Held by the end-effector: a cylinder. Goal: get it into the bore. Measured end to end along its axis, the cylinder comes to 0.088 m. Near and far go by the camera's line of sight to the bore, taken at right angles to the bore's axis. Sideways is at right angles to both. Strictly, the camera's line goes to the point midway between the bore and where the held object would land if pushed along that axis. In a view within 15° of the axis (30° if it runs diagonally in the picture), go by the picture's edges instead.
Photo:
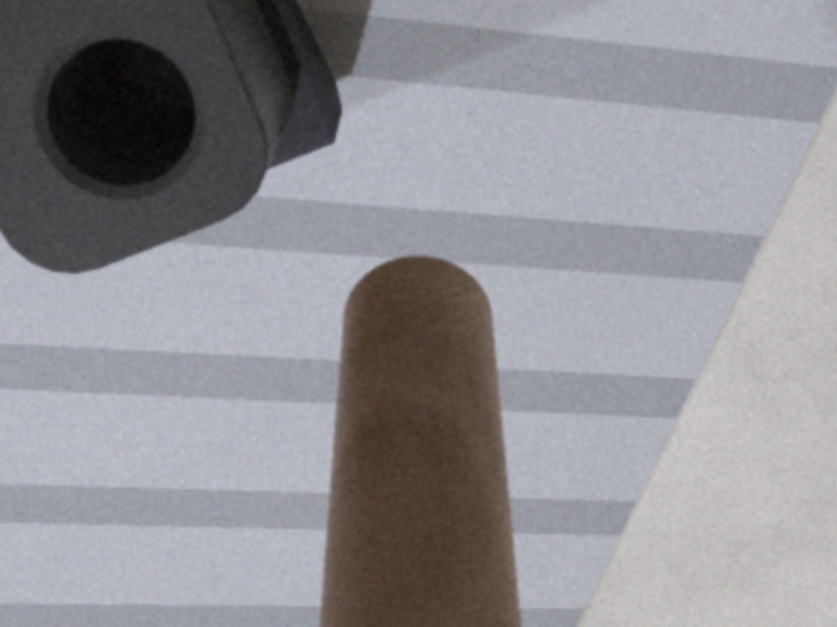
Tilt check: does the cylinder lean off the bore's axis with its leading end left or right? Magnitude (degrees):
4° left
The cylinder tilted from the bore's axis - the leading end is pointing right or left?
Left
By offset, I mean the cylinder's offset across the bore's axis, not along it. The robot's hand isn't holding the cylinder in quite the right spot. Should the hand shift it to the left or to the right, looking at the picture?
It should shift it to the left.
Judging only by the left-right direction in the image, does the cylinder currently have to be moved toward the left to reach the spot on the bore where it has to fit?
Yes
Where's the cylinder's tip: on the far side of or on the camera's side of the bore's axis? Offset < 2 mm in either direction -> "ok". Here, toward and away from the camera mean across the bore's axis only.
Far side
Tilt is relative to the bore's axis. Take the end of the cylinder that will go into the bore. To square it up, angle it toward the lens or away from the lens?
Away from the lens
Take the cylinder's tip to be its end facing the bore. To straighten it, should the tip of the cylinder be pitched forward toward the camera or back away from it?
The tip should be pitched back away from the camera.
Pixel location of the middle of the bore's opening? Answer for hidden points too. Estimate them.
(119, 115)
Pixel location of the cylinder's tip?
(417, 321)
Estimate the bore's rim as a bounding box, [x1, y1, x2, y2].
[44, 40, 194, 188]
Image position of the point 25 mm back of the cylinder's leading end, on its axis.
(418, 423)
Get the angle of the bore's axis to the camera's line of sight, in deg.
15
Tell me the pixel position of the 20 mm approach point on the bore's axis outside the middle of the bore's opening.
(90, 144)
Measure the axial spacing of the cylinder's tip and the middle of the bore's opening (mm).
10.0
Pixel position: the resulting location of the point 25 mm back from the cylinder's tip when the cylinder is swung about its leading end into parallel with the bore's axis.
(418, 386)
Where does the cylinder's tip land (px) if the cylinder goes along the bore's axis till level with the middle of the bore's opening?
(417, 300)
